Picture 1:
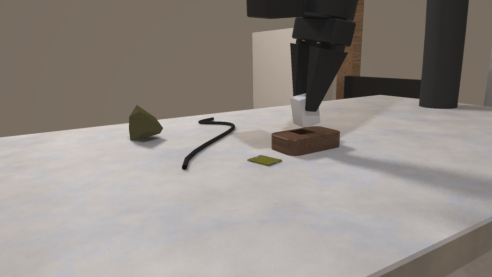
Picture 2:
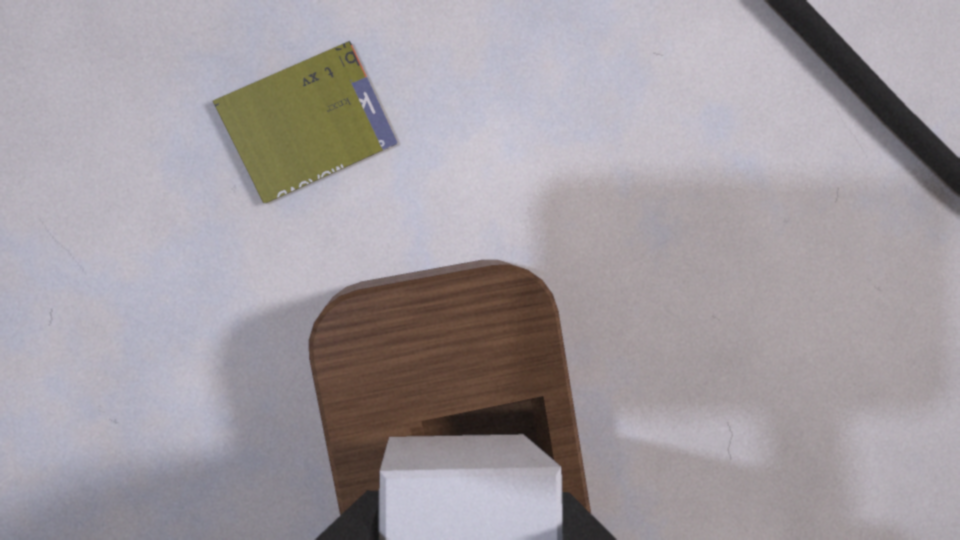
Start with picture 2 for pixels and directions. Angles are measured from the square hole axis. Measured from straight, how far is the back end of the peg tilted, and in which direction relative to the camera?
10.2°, toward the camera

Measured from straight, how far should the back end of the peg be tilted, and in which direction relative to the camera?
10.2°, away from the camera

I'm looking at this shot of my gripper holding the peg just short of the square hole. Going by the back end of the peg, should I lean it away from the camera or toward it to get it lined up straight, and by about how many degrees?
Away from the camera, 10.2°

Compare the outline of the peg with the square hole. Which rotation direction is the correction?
Counterclockwise

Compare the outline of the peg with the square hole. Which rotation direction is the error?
Clockwise

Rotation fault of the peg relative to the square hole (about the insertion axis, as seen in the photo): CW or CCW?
CW

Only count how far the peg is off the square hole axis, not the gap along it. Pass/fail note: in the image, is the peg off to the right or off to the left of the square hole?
Off to the left

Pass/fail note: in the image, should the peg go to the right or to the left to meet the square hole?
To the right

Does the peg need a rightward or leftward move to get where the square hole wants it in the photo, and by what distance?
Rightward, 8.9 mm
